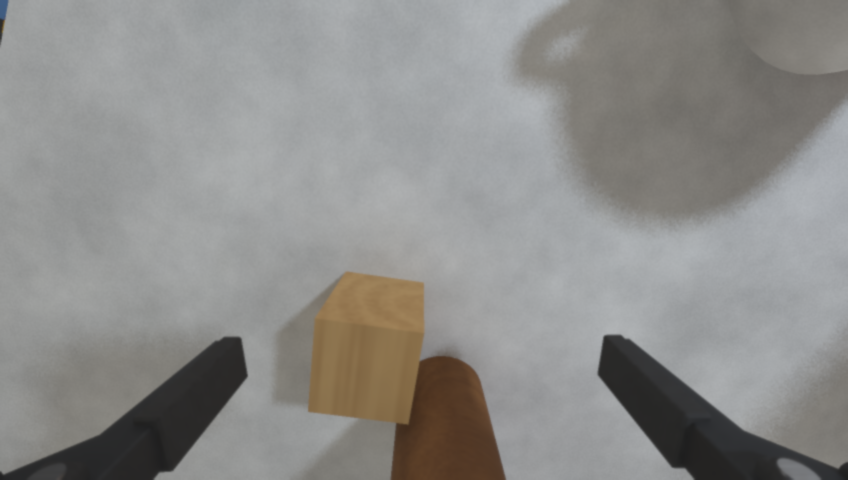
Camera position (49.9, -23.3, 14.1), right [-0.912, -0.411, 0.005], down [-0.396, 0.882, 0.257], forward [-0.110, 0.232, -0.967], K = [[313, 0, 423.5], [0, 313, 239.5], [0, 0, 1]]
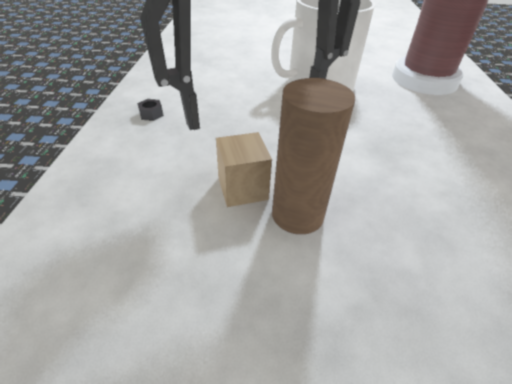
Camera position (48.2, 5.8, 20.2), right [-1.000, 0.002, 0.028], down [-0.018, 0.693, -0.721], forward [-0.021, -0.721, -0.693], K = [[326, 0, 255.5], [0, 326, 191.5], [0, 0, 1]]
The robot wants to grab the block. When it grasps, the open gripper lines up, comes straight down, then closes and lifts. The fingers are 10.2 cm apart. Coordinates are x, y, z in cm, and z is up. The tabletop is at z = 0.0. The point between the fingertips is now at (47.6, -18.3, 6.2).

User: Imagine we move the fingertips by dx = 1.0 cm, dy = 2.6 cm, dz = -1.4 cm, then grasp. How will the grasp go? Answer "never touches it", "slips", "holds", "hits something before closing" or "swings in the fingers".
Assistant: never touches it
